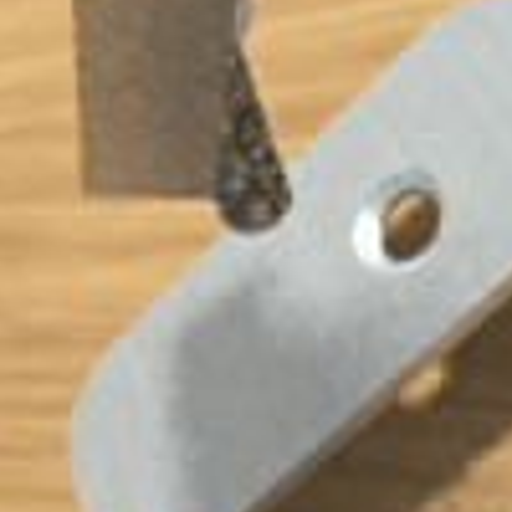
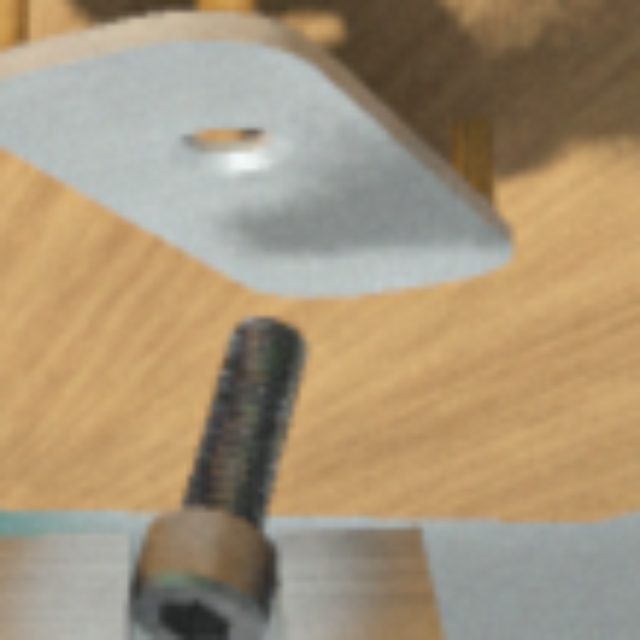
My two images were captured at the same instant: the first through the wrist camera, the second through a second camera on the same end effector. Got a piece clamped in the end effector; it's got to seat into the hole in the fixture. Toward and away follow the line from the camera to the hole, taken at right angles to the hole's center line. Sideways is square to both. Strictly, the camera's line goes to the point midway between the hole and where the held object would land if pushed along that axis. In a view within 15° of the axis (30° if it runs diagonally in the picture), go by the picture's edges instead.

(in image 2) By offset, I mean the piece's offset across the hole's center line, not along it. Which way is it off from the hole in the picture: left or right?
Right
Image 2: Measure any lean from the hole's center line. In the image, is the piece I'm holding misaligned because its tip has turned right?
Yes
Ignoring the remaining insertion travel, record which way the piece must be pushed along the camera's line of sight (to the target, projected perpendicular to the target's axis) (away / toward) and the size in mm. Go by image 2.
Toward, 5 mm
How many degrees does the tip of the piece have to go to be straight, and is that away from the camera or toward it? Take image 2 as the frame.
28°, toward the camera
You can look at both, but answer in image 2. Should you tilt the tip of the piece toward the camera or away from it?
toward
